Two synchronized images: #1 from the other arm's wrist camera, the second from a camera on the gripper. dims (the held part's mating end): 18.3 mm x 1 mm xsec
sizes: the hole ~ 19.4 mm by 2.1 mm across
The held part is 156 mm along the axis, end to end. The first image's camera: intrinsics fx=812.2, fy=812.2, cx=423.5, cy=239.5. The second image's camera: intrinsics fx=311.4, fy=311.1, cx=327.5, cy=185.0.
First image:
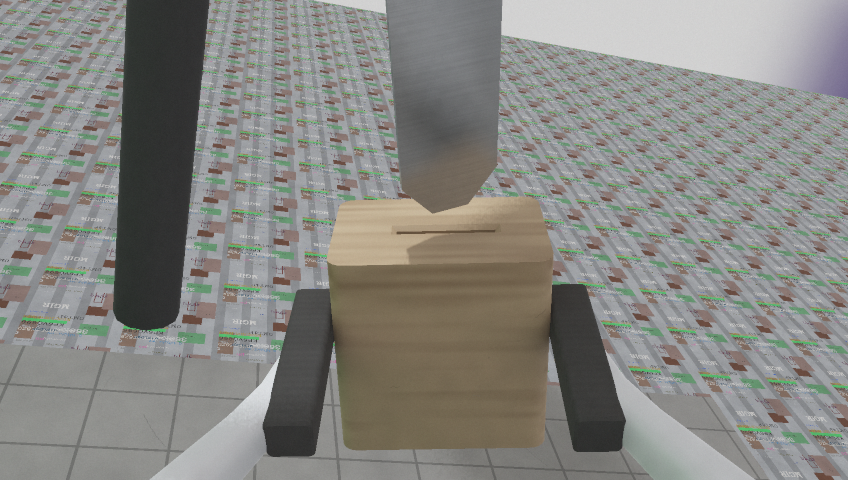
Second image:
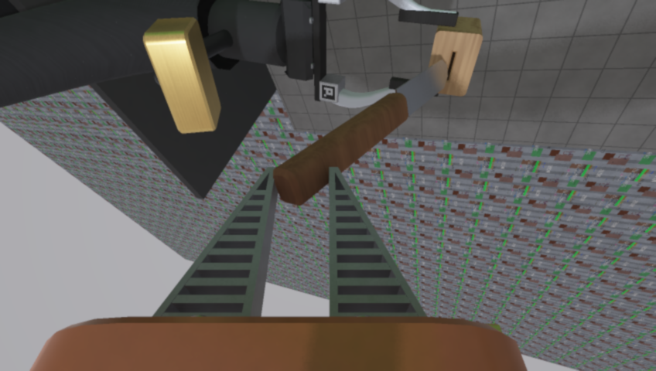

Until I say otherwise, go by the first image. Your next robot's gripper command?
Swing the held part's back end 20 deg away from the viewer, pivoting on its leading end. Roll it 19 deg clockwise, as seen from its back end. Shift the held part 1 mm to the left and 2 mm away from the viewer. Then push it straight in.
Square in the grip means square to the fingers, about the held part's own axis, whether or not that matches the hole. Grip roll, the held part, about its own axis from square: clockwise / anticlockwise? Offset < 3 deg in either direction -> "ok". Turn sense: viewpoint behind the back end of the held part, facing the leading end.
anticlockwise
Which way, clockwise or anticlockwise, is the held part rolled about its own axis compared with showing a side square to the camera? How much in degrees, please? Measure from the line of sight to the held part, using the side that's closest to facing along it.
19 deg anticlockwise
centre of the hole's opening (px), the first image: [445, 228]
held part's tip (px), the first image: [449, 208]
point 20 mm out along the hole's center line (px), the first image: [444, 130]
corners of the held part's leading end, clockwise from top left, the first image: [431, 212], [466, 202], [467, 204], [432, 213]
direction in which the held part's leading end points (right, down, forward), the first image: [0.04, 0.69, 0.72]
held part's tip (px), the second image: [447, 70]
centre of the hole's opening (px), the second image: [450, 67]
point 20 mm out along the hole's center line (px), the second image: [449, 78]
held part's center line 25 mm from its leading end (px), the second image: [431, 82]
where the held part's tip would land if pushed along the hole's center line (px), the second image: [447, 67]
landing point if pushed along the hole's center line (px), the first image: [450, 232]
